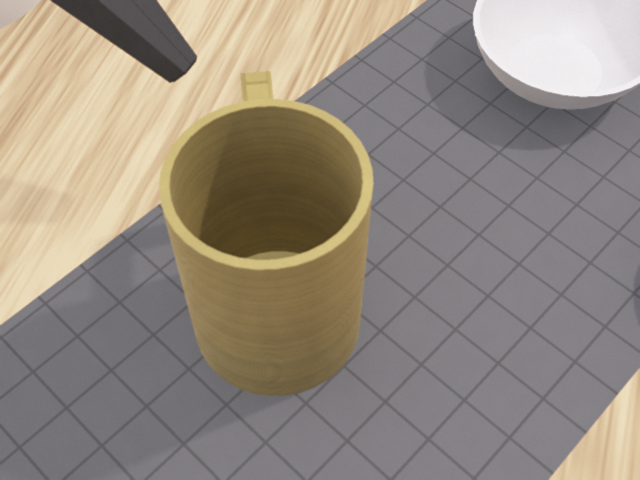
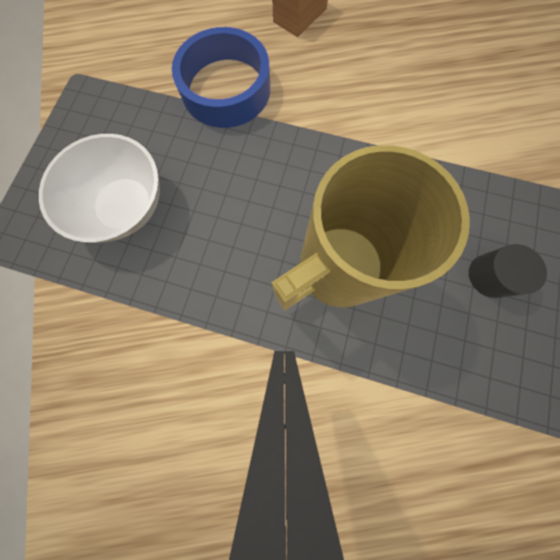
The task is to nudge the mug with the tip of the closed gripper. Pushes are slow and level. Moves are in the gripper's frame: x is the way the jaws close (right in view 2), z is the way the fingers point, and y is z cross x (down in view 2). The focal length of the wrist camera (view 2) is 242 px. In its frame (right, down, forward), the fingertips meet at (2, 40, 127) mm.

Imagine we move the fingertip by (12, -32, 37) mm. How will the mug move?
It slides, and turns clockwise by about 15° (seen from above).
